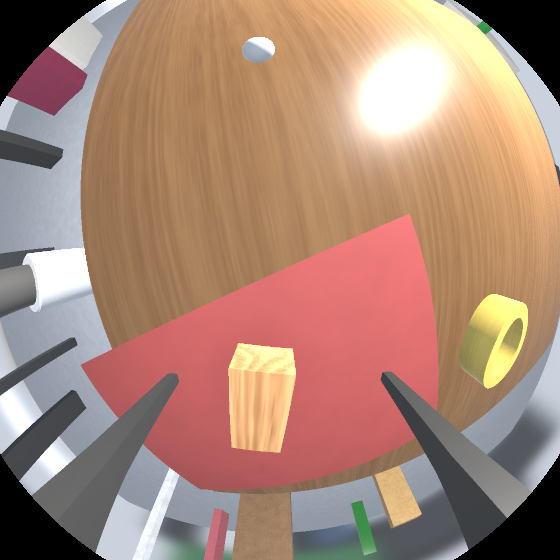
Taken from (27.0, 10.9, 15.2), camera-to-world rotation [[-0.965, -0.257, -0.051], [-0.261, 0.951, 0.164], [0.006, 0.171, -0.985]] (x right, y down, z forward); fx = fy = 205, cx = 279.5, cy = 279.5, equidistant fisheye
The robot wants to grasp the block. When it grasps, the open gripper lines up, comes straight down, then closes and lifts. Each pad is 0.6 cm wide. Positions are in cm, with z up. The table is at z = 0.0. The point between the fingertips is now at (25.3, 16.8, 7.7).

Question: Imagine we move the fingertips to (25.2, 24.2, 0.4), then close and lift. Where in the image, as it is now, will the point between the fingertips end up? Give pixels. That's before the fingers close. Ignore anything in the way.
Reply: (259, 394)

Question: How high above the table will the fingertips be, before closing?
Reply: 0.4 cm

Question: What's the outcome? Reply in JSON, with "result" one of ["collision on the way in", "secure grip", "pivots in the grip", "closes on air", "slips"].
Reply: {"result": "secure grip"}
